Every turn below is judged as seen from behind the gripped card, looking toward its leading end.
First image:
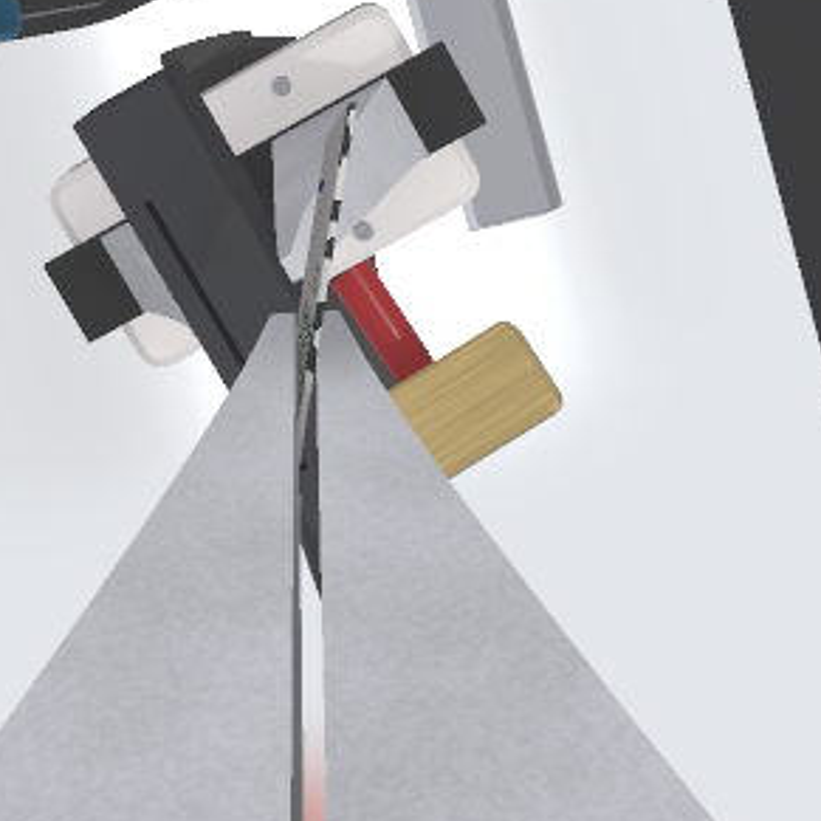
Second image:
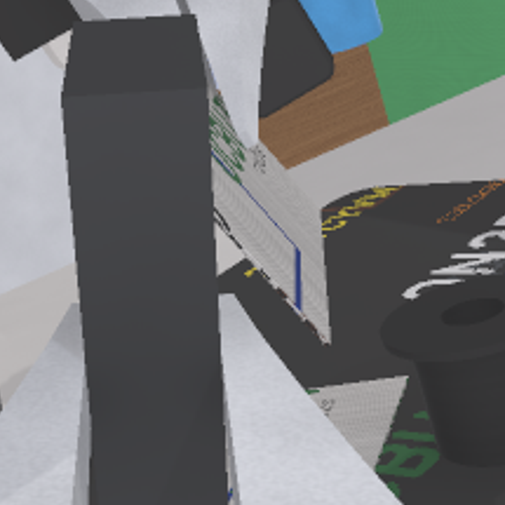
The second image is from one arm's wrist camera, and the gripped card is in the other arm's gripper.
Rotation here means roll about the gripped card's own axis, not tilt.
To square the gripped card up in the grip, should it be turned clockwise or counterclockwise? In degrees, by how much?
counterclockwise, 12°
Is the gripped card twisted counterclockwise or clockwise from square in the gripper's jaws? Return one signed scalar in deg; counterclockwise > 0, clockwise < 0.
-12
